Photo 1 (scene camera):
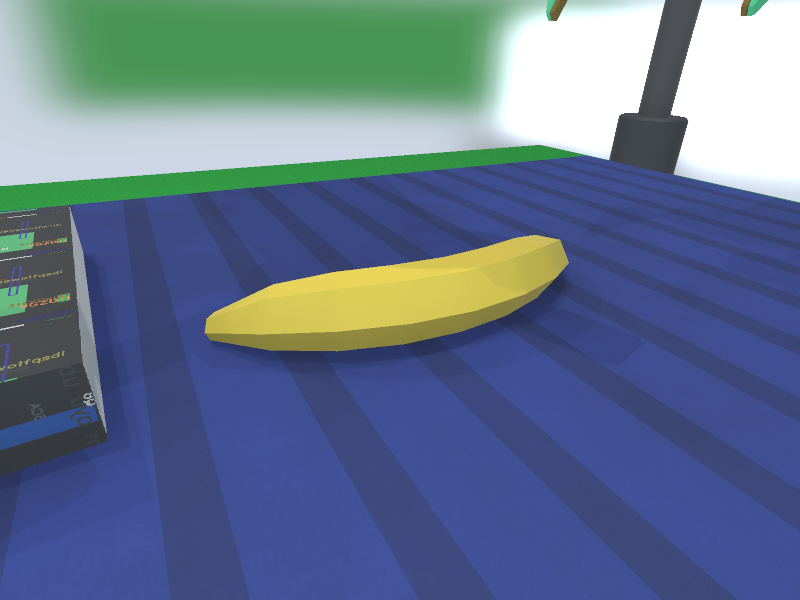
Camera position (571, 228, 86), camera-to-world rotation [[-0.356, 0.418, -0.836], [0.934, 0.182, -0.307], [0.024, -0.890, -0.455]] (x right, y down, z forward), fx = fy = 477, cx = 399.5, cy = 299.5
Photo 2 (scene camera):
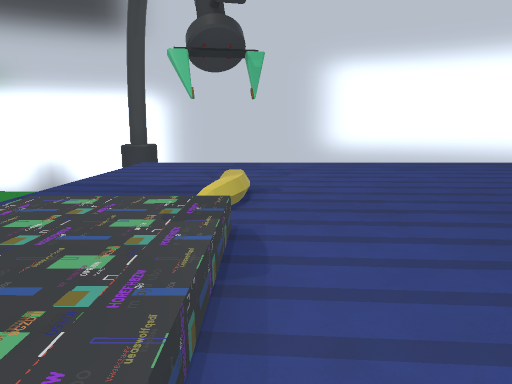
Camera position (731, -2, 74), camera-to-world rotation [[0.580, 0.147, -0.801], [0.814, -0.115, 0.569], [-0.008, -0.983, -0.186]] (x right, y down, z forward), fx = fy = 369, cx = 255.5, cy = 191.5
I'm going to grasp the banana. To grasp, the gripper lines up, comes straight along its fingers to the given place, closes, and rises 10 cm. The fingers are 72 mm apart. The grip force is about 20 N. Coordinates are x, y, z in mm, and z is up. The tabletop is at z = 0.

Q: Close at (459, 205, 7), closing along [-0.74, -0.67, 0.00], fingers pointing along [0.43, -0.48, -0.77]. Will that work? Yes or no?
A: No
